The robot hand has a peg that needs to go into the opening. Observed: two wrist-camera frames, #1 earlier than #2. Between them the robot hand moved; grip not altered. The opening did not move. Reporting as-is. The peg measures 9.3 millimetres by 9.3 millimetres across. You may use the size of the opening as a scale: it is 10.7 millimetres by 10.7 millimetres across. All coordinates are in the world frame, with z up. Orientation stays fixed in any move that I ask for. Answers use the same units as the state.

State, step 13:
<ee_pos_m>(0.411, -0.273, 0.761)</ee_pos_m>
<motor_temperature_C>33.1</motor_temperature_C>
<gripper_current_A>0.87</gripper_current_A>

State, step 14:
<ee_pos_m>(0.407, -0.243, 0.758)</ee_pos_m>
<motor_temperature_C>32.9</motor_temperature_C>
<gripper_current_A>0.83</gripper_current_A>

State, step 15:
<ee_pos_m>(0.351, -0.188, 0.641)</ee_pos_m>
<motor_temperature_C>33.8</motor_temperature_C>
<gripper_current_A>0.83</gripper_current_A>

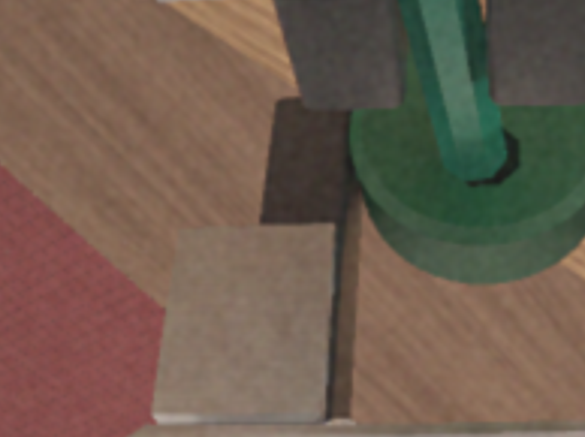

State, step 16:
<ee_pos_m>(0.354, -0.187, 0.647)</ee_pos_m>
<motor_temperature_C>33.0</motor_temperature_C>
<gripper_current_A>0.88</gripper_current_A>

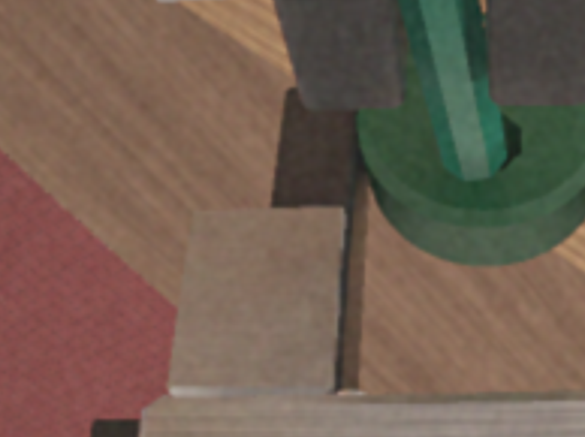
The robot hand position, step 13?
(0.411, -0.273, 0.761)
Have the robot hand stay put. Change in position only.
(0.000, 0.000, 0.000)
